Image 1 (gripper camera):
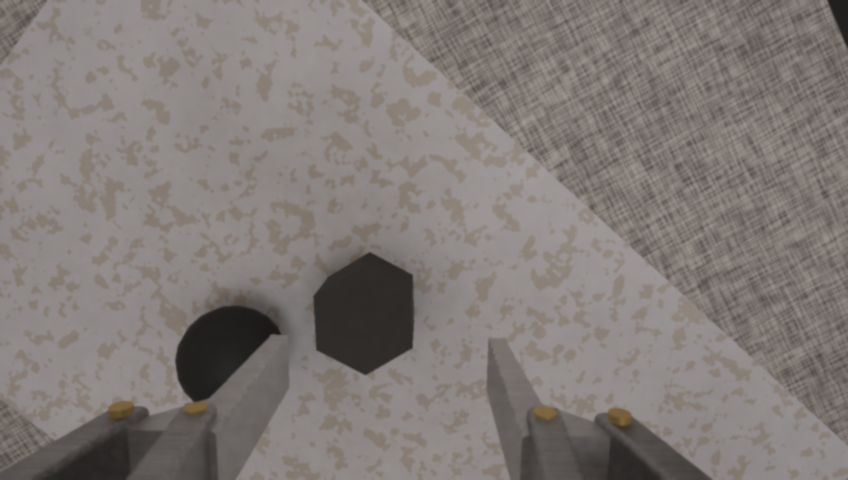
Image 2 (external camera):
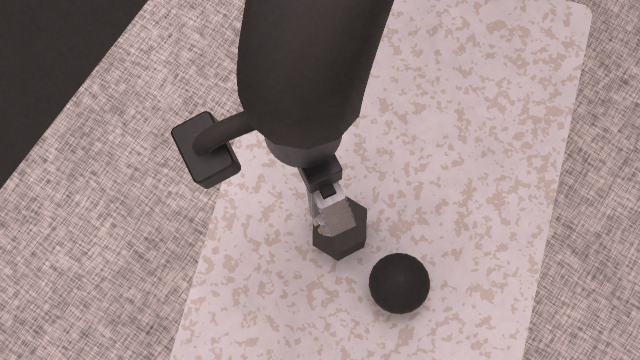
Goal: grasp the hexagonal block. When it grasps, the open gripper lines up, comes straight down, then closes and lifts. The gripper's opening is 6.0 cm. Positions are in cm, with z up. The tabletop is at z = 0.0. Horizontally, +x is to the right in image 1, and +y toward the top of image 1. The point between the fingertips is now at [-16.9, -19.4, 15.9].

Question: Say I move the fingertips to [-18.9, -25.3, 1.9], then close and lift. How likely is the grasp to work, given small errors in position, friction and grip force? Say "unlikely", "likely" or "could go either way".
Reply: unlikely

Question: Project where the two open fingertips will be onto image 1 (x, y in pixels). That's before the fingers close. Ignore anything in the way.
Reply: [319, 364] and [422, 365]

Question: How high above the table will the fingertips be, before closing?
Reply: 1.9 cm
